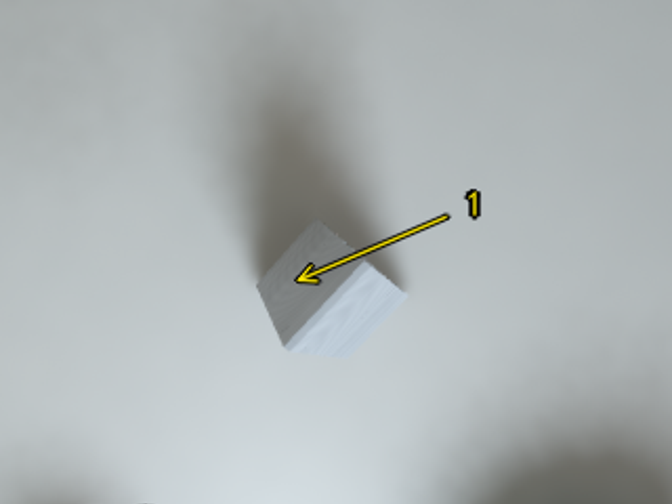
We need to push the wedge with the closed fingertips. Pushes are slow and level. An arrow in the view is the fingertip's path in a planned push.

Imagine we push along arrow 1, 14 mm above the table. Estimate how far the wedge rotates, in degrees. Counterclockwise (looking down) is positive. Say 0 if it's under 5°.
29
